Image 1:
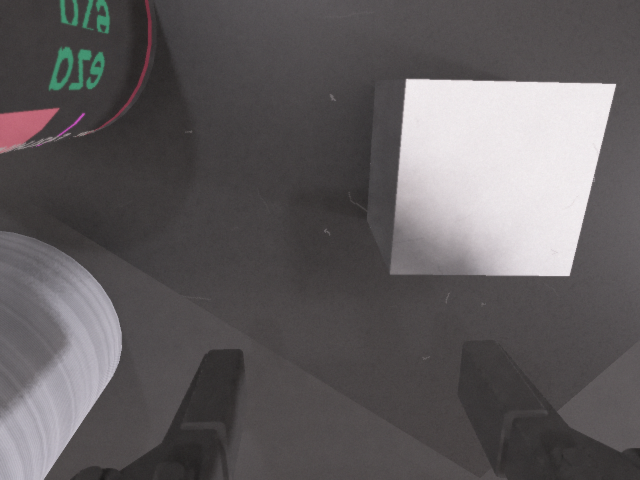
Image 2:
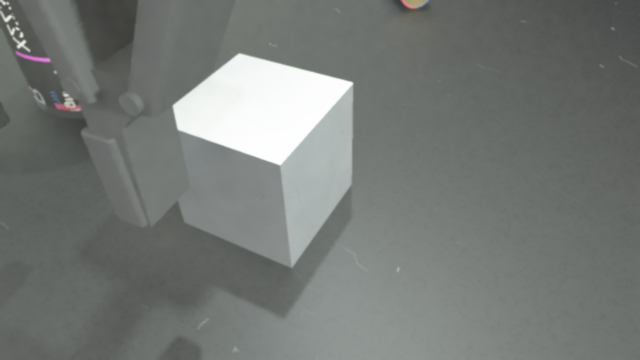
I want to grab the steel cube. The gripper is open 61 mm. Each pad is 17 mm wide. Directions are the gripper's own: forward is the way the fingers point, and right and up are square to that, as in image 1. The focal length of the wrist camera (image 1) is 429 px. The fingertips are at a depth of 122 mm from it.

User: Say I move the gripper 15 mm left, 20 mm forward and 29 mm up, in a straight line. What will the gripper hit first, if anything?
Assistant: The steel cube
